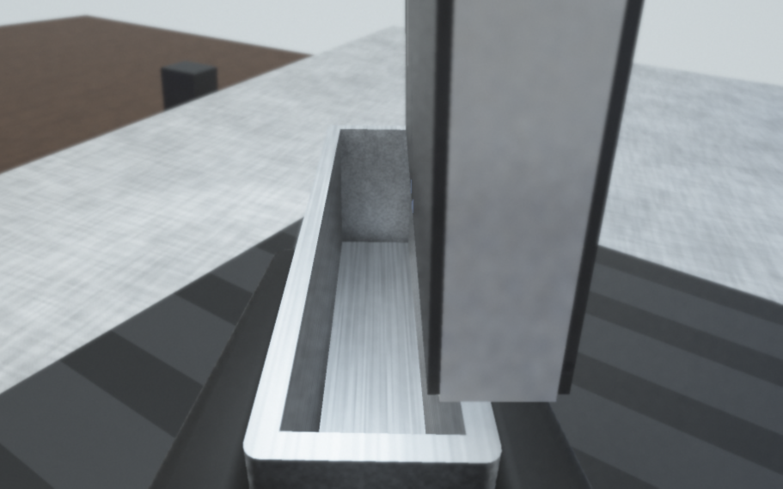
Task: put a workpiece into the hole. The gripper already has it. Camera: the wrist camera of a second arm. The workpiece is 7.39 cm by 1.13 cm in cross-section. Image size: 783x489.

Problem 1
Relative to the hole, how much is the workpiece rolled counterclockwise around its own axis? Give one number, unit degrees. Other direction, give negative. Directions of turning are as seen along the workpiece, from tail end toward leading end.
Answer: -1
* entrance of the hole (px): (375, 214)
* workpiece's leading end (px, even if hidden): (451, 204)
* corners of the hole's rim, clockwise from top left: (340, 128), (413, 129), (466, 435), (278, 431)
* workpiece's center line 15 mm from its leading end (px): (456, 98)
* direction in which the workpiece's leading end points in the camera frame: [0.03, 0.88, 0.47]
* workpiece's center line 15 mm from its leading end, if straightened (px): (461, 99)
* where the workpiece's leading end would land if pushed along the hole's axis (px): (450, 216)
